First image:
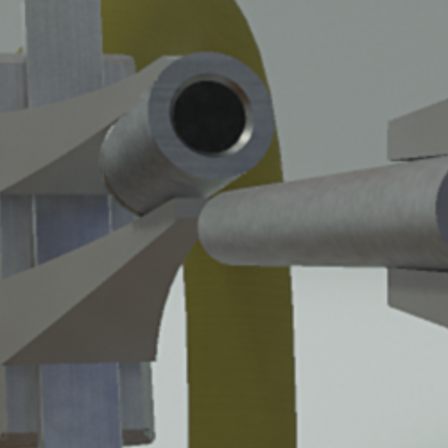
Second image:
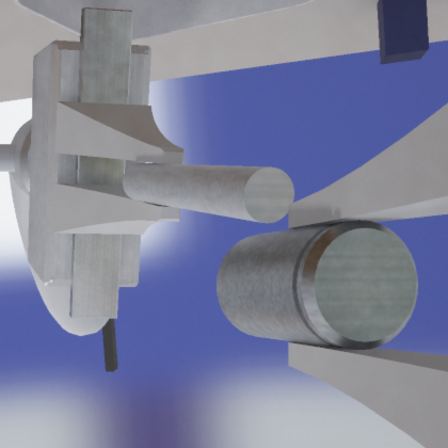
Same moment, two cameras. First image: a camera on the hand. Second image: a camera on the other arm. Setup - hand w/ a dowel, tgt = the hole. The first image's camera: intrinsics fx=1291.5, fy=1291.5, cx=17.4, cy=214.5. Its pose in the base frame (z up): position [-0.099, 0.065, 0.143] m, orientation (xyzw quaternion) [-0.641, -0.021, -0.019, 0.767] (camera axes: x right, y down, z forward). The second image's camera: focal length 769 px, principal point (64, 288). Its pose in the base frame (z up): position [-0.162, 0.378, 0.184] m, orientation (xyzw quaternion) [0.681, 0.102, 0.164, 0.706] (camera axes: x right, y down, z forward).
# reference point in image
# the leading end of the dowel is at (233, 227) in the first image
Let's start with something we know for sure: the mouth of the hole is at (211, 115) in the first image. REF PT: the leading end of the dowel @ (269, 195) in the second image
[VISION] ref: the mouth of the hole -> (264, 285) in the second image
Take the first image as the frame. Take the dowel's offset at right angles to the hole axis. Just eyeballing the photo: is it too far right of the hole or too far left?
It's too far right.
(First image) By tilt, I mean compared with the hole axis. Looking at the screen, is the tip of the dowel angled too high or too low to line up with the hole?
Too high
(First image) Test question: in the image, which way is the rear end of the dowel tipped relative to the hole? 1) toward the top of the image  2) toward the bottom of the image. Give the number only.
2
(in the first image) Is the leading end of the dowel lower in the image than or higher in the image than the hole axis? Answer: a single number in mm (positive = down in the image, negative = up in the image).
17.6
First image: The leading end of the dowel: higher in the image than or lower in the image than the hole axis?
lower
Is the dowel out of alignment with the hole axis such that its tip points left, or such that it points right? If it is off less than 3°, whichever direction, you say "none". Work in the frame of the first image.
none
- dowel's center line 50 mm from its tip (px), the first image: (374, 217)
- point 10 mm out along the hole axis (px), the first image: (233, 95)
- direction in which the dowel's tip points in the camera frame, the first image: [-0.14, 0.03, 0.99]
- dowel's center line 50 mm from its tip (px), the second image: (173, 185)
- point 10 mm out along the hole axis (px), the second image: (241, 285)
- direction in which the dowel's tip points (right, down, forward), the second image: [0.24, 0.17, -0.96]
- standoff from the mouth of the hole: 1.5 mm
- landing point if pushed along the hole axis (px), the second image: (272, 194)
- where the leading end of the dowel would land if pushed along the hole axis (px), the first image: (230, 229)
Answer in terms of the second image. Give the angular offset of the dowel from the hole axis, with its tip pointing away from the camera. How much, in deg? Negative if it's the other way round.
0
